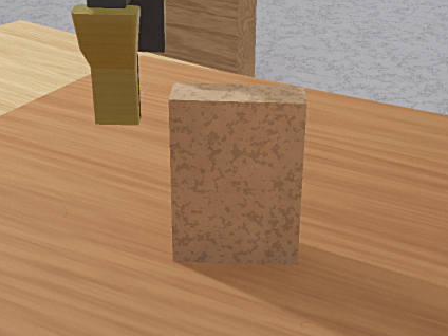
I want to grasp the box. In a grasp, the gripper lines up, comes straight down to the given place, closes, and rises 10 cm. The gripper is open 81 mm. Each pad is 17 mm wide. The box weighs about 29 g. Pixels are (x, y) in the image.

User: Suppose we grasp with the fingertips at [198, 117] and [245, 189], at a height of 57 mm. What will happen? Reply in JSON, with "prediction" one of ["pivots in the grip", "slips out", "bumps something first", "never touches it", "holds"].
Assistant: {"prediction": "holds"}
